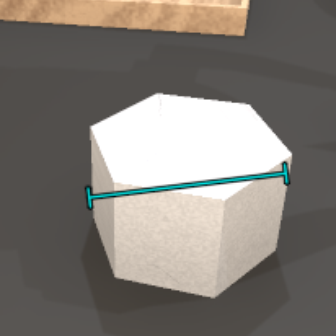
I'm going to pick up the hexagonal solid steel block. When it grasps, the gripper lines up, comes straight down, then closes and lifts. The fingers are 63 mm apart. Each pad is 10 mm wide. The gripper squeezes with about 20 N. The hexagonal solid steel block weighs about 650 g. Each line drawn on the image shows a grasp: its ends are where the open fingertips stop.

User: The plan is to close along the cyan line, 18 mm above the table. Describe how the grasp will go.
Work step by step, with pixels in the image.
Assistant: Open fingertips: (89, 197) and (285, 173)
Way in: clear.
The fingers overlap it by 17 mm from their tips.
Width at the pads: 51 mm
Once gripped, the pads press on it head-on.
Weight: about 650 g
Center of mass: (183, 188), 1 mm horizontally from the middle of where it's gripped
The pads can hold that.
Answer: It's held firmly, and lifts cleanly.
